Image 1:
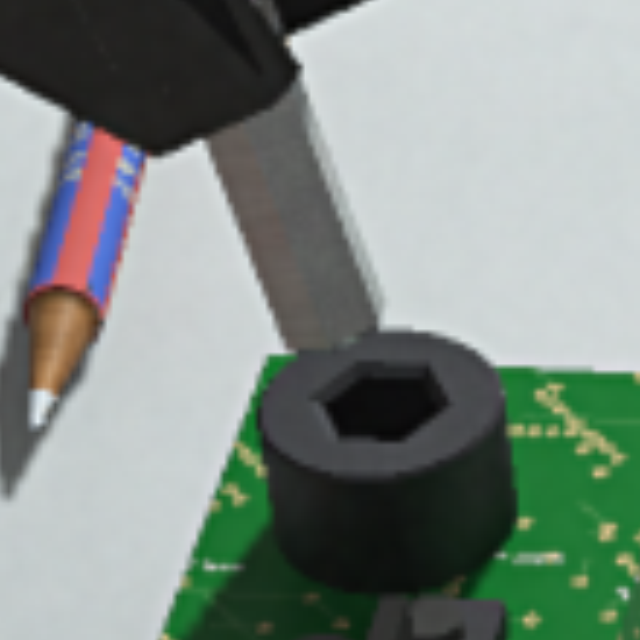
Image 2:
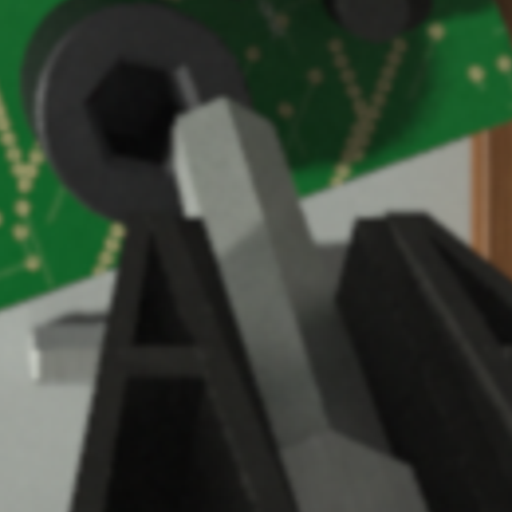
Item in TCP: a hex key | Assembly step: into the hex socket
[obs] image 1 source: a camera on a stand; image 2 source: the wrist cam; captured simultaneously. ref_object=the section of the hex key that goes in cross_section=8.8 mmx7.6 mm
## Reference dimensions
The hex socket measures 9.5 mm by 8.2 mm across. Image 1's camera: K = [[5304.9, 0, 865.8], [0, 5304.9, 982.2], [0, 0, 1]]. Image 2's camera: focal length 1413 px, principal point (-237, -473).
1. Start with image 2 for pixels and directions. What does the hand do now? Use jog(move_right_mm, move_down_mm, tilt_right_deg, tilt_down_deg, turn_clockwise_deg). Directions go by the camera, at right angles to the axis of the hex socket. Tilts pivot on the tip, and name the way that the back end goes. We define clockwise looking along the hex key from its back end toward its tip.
jog(-4.2, 0.2, 6, -20, -20)
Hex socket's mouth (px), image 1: (379, 401)
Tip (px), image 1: (338, 332)
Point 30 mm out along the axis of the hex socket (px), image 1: (333, 74)
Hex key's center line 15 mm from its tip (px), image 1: (269, 152)
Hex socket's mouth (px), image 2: (145, 115)
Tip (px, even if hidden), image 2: (222, 141)
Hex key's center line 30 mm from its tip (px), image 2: (308, 431)
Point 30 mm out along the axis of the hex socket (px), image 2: (243, 222)
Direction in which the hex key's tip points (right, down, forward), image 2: [0.14, -0.18, 0.97]
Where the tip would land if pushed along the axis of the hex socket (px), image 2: (192, 114)
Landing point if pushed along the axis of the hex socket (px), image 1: (353, 431)
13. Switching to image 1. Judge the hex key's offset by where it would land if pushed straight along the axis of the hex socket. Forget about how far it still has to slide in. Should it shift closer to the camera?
No
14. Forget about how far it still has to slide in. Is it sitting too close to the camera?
Yes
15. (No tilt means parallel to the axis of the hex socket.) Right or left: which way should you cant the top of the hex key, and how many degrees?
Right, 12 degrees
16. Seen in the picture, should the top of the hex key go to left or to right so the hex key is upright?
right
